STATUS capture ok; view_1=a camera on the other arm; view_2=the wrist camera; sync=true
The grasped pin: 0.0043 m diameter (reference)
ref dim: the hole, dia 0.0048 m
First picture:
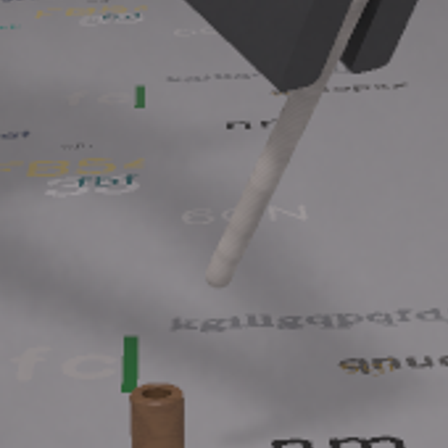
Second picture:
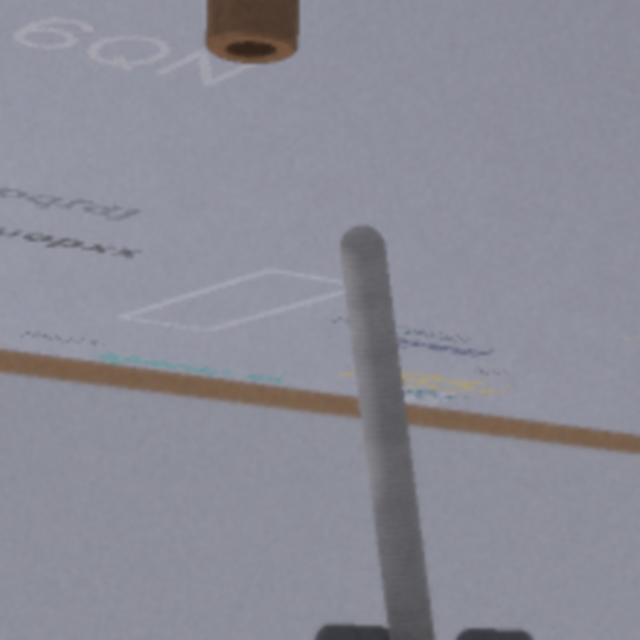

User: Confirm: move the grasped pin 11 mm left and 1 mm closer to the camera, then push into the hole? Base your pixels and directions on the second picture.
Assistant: No. Tilt the grasped pin's rear end 9° left and 26° closer to the camera, pivoting on its tip. Then make that move, and guide it straight in.
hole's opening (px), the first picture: (156, 392)
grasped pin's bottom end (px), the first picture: (213, 285)
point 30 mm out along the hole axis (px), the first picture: (151, 214)
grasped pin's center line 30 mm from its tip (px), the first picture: (288, 130)
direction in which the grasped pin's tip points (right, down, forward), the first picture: [-0.26, 0.67, 0.69]
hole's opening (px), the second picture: (251, 50)
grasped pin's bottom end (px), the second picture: (359, 226)
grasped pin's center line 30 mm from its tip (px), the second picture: (399, 535)
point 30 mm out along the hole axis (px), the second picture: (239, 367)
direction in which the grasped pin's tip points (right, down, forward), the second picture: [-0.13, -0.98, -0.15]
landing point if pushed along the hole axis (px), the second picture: (363, 58)
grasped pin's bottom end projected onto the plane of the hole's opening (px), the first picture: (214, 379)

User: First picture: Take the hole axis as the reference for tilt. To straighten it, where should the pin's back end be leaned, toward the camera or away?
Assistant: It should be leaned away from the camera.

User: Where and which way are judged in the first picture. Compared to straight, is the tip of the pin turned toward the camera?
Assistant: No

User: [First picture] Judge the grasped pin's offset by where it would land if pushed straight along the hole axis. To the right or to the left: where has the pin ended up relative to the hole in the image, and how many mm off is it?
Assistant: To the right, 10 mm

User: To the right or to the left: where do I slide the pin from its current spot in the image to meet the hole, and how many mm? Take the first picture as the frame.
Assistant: To the left, 10 mm
